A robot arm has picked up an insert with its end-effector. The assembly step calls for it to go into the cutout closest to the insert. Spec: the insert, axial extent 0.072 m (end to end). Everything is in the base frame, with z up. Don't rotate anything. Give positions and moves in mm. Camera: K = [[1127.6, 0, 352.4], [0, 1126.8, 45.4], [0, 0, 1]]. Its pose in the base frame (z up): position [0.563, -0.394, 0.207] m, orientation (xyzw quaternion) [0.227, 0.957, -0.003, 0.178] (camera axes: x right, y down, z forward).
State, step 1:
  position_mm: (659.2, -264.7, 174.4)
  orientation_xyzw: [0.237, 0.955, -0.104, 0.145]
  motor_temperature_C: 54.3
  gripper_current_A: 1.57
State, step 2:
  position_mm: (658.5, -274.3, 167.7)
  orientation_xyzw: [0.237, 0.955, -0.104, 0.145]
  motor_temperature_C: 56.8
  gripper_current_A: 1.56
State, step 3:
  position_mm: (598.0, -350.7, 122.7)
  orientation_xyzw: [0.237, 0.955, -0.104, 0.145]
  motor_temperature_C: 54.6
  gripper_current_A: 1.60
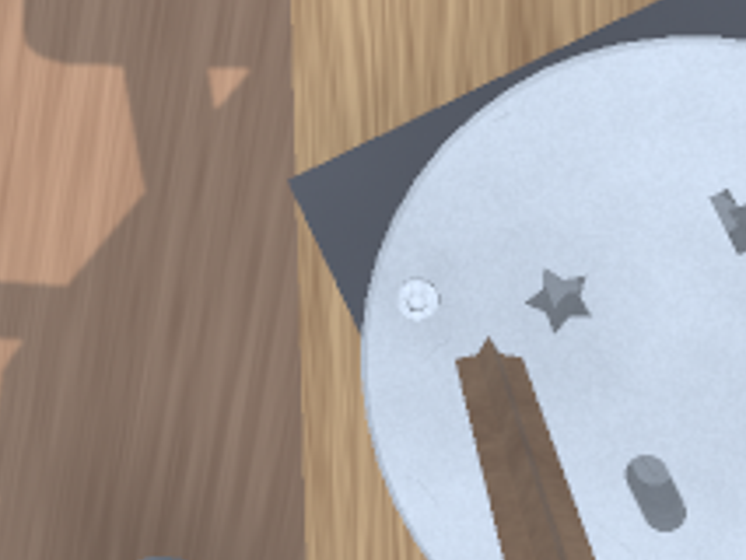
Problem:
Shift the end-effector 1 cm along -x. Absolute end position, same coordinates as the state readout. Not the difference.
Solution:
(588.0, -350.7, 122.7)
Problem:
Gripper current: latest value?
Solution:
1.60 A
